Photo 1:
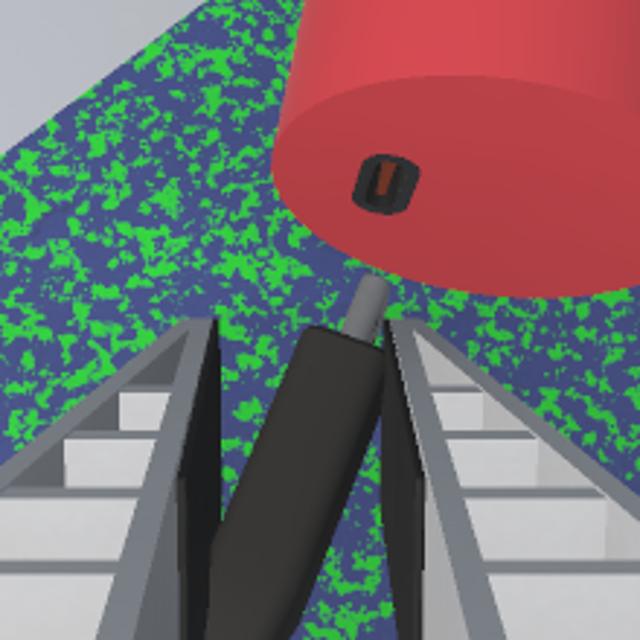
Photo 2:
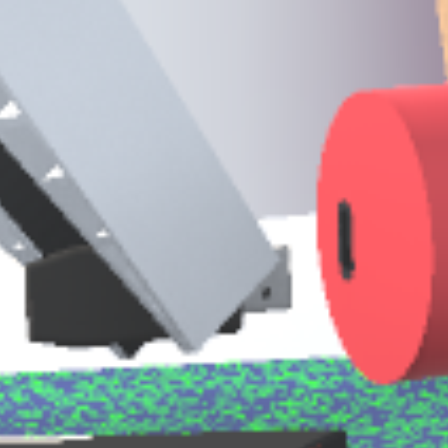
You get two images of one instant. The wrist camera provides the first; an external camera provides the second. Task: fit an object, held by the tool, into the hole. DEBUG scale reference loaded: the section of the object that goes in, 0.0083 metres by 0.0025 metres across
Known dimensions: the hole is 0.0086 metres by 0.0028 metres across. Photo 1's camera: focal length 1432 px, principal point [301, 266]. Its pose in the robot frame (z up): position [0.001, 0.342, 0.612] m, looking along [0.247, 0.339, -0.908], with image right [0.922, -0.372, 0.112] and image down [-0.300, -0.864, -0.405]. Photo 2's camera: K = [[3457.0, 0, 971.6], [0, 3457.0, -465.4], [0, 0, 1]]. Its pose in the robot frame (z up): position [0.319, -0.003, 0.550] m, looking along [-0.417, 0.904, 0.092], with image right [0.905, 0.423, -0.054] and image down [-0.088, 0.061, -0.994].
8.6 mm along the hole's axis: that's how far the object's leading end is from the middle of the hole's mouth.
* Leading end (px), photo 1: [375, 294]
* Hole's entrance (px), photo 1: [385, 185]
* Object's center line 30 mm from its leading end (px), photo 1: [243, 618]
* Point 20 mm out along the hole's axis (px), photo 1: [348, 400]
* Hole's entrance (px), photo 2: [345, 240]
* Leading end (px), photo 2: [289, 277]
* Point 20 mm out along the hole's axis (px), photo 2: [203, 256]
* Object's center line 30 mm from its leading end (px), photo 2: [57, 299]
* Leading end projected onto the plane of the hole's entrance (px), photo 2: [349, 270]
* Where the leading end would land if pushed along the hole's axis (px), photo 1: [389, 207]
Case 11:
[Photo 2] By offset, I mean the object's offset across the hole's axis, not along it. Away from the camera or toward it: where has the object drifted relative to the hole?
Toward it
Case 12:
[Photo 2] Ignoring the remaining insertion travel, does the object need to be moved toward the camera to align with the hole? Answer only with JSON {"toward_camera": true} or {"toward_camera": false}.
{"toward_camera": false}
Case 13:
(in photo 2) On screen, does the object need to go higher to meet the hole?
Yes
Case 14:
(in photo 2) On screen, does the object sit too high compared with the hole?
No
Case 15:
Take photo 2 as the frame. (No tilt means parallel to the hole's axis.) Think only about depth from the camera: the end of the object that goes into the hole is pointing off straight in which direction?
Toward the camera
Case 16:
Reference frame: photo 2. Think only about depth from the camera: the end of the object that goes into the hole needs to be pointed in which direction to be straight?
Away from the camera
